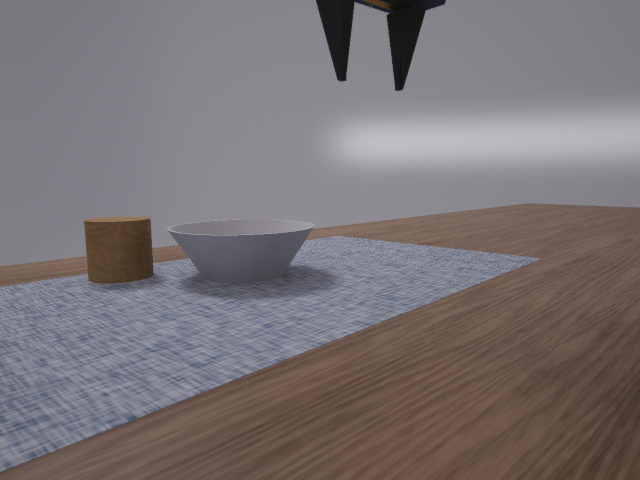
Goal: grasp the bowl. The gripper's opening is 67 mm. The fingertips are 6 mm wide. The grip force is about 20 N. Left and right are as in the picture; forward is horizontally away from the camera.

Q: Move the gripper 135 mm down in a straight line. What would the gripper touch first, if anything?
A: Nothing
